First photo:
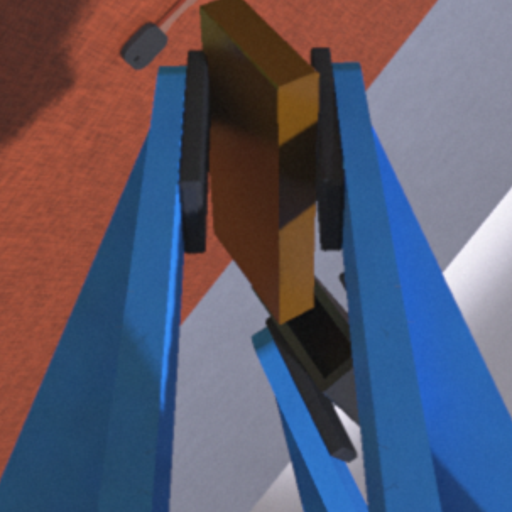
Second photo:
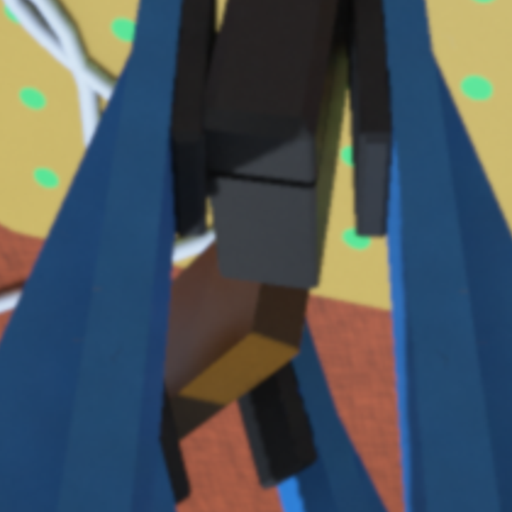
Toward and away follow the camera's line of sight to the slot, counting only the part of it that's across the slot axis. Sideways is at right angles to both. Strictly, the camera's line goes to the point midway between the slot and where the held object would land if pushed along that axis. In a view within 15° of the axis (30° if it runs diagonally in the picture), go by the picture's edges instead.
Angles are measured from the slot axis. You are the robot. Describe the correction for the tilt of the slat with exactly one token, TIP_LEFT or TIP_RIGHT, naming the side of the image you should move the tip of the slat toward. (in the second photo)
TIP_LEFT
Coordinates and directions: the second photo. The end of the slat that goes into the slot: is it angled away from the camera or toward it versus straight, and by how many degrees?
Toward the camera, 6°
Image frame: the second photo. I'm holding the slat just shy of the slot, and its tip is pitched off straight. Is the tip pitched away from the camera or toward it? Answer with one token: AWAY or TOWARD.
TOWARD
